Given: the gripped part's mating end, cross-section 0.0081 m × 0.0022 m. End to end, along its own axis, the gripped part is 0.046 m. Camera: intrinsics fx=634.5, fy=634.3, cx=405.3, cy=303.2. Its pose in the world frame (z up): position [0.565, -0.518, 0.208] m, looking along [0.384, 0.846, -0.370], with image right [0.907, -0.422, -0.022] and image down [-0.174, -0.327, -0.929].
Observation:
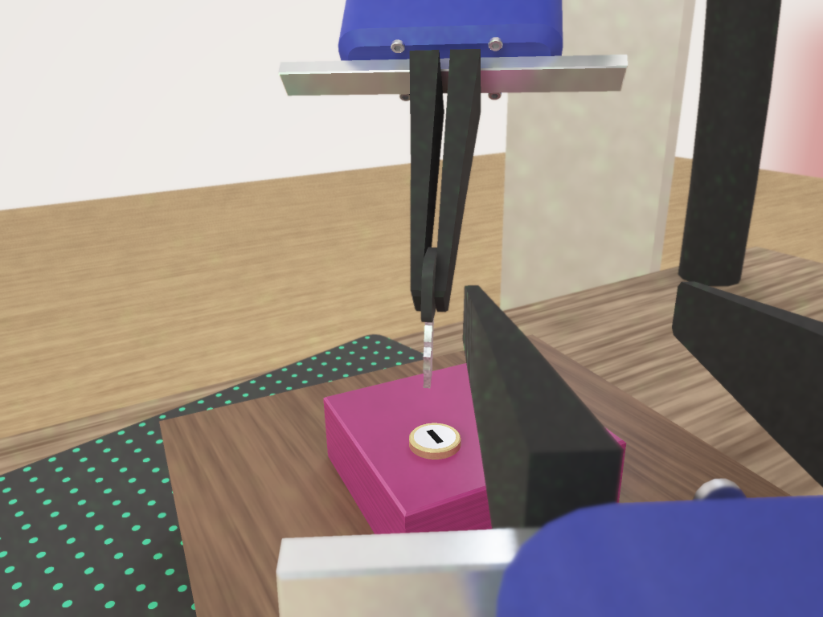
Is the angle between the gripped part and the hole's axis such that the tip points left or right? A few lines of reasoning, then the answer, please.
Tip at (427, 386)
30 mm back along its center line: (429, 300)
If it were straight, that would be at (426, 300)
The difference has a component of 3.6 px right
At about 3.24 px/mm, that's 3.6 / 3.24 = 1.1 mm
Its upper end leans asin(1.1 / 30) = 2° that way, so its tip points left
Answer: Left

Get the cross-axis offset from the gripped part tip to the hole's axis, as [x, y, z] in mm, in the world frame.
[1.2, -2.9, 0.0]

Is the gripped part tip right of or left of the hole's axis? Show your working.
Tip at (427, 386), hole at (434, 436)
Gap along the axis ≈ 17.9 mm
Pushed straight in, it lands at (427, 433)
Its miss has a component of 7.1 px left
Scale that way ≈ 2.99 px/mm
Offset = 7.1 / 2.99 = 2.4 mm
Answer: Left

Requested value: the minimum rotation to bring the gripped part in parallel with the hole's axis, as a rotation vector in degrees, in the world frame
[-1, -2, 0]

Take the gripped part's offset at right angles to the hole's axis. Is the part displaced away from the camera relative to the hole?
Yes

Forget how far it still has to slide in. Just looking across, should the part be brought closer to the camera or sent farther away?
closer

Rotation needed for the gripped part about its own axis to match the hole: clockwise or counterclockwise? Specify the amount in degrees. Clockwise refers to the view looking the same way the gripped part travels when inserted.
Counterclockwise, 33°

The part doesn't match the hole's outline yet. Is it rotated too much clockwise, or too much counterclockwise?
It's rotated too much clockwise.
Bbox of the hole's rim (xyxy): [425, 429, 443, 443]
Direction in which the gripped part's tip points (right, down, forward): [-0.02, 0.93, 0.37]
